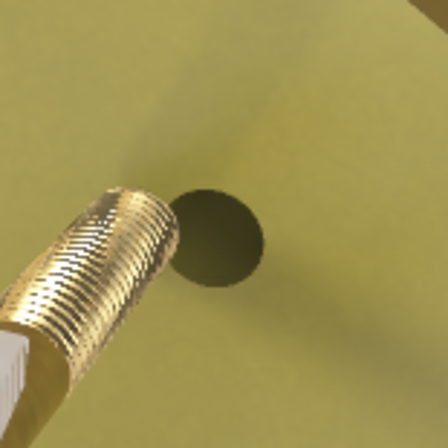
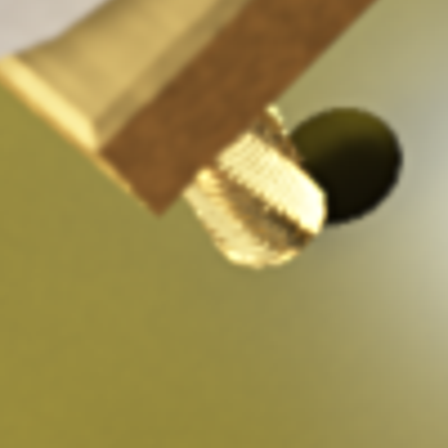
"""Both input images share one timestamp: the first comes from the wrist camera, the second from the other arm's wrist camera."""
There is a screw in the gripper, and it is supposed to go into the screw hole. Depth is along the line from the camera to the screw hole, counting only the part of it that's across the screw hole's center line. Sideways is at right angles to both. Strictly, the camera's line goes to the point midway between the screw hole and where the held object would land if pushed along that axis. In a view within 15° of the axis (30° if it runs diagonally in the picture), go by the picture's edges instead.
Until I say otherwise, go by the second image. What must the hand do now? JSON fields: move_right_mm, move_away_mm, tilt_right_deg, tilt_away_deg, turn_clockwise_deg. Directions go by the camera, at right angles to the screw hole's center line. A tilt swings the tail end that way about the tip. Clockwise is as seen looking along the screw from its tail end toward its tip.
{"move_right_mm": 4.5, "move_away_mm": 0.9, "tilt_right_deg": -3, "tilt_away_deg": 3, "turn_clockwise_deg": 0}
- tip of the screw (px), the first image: (134, 227)
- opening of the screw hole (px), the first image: (211, 239)
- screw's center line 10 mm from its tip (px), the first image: (82, 288)
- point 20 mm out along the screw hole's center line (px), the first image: (101, 352)
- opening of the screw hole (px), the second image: (337, 166)
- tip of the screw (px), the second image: (266, 215)
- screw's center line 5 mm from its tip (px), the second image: (243, 176)
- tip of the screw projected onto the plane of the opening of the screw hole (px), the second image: (274, 226)
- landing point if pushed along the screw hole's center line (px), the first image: (141, 221)
